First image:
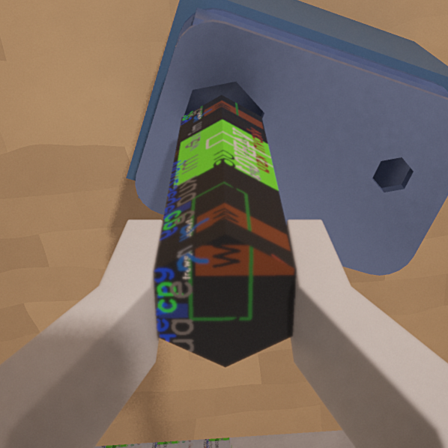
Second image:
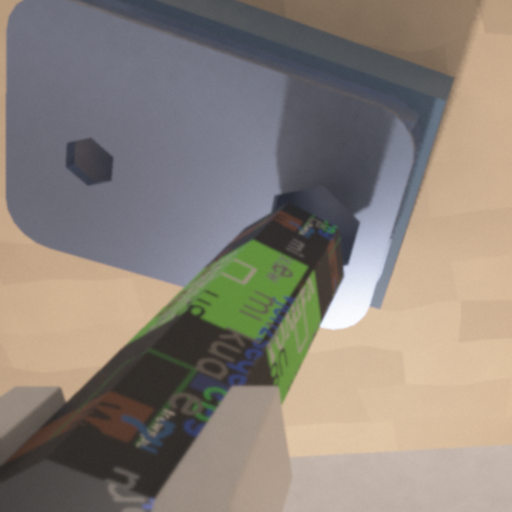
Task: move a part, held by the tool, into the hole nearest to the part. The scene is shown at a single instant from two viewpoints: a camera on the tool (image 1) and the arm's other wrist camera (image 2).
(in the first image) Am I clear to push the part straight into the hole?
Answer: No. Twist the part 19° clockwise, as seen from its rear end. Then push it straight in.
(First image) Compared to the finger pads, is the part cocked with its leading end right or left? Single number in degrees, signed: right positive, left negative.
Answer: -1
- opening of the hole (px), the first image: (221, 121)
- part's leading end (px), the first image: (221, 138)
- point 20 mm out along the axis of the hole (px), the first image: (222, 141)
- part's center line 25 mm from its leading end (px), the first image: (222, 166)
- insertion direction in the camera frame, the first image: [-0.01, -0.41, 0.91]
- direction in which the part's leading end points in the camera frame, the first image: [-0.01, -0.38, 0.92]
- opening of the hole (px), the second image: (312, 231)
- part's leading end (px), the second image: (295, 252)
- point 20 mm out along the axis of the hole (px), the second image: (293, 255)
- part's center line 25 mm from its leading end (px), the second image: (265, 294)
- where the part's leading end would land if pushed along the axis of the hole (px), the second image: (312, 231)
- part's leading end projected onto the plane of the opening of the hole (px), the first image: (221, 121)
